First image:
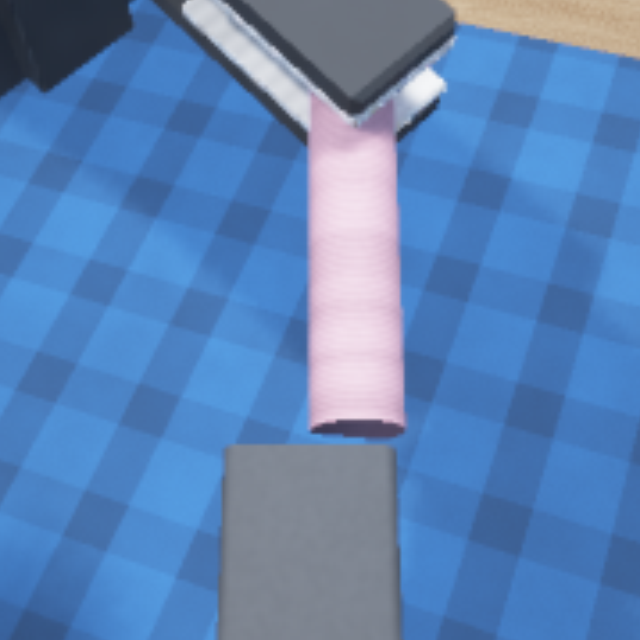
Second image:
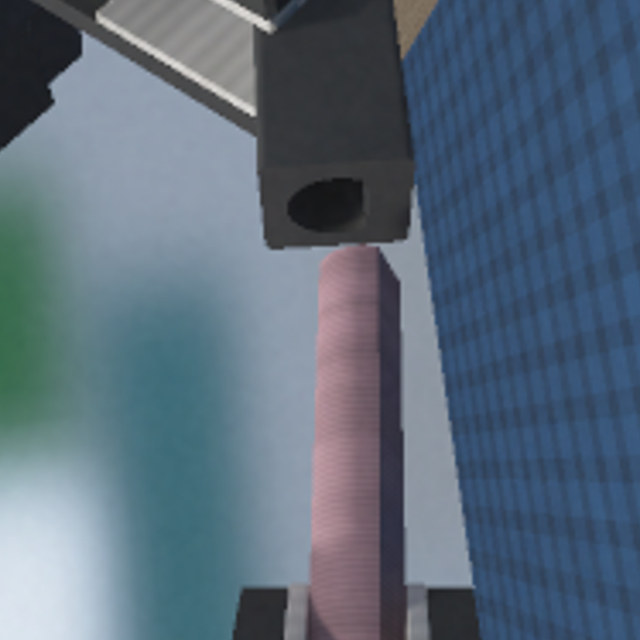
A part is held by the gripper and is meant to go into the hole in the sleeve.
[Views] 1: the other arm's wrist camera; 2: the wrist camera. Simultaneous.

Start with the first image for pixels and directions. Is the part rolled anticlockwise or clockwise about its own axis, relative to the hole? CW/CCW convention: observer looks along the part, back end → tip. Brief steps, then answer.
Across its tip, its midline runs from (312, 427) to (401, 434)
Matched to the hole, that would run from (310, 430) to (405, 430)
So it's rolled about 19° anticlockwise
Answer: anticlockwise

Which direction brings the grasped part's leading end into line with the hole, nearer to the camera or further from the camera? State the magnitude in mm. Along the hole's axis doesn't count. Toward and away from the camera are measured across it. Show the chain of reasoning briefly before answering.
The first image: tip at (357, 430), hole at (309, 470)
The second image: tip at (364, 268), hole at (337, 206)
Let g be the gap along the axis, d the offset away from the first image's camera, and s the offset to the right in the first image
s ≈ 3.7 mm
In the first image it looks 3.0 mm out along the axis: 0.96 g - 0.29 d + 0.01 s = 3.0
In the second image it looks 1.9 mm across the axis (right is positive): 1.0 d - 0.06 s = 1.9
Solving: g = 3.7 mm, d = 2.1 mm
Answer: nearer, 2.1 mm

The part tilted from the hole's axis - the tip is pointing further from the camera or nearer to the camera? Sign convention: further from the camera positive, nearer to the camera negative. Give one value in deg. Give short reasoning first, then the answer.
Tip at (357, 430)
20 mm back along its center line: (353, 197)
If it were straight, that would be at (353, 206)
The difference has a component of 9.7 px nearer to the camera
At about 5.75 px/mm, that's 9.7 / 5.75 = 1.7 mm
Its back end leans asin(1.7 / 20) = 5° that way, so its tip points further from the camera
Answer: 5
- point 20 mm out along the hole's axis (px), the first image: (309, 234)
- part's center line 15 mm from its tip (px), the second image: (364, 447)
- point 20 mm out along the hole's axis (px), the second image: (356, 446)
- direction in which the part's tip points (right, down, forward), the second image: [0.00, -0.80, 0.59]
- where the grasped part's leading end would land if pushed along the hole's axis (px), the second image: (361, 229)
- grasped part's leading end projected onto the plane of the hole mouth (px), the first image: (358, 478)
